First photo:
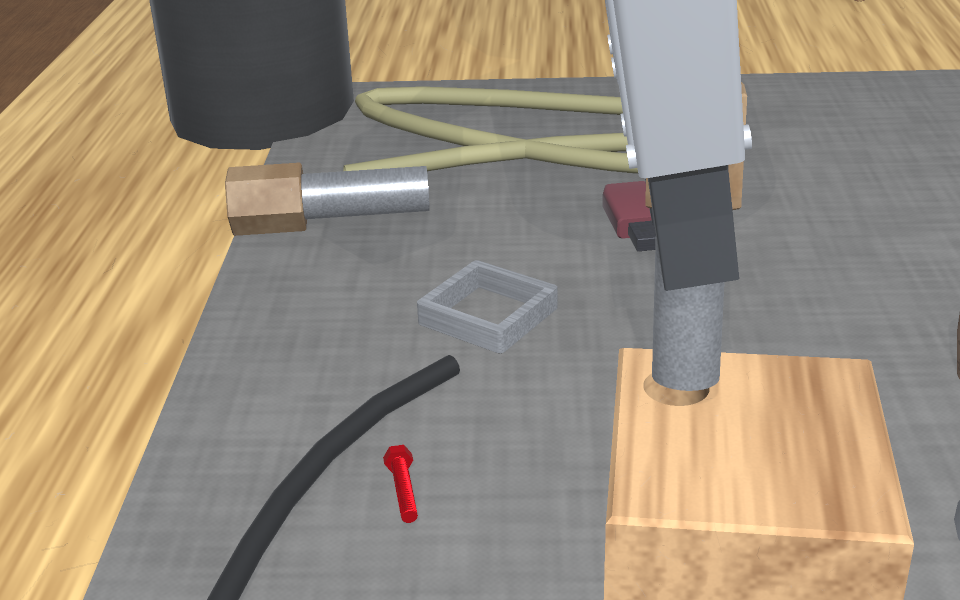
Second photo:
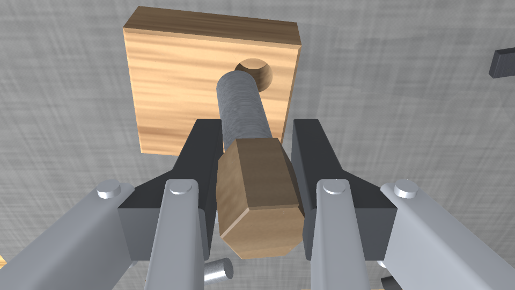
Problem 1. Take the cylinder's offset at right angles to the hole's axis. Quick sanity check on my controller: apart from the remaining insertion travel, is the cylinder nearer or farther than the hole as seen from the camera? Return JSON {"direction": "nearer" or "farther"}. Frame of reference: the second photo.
{"direction": "farther"}
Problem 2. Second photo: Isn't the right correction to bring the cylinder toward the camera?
Yes
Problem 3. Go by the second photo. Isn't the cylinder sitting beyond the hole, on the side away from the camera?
Yes
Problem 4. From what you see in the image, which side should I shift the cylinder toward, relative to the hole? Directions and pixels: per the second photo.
The right
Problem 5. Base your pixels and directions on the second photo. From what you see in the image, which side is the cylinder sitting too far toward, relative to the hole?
The left
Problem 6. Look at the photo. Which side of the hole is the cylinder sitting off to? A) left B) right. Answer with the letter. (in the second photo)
A
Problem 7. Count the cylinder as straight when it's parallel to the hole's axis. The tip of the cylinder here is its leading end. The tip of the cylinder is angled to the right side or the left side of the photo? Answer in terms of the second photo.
It is angled to the left side.
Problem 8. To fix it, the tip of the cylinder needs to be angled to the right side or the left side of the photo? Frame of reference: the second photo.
It needs to be angled to the right side.
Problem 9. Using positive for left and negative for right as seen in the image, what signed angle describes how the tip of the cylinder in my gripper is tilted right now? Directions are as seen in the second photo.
9°
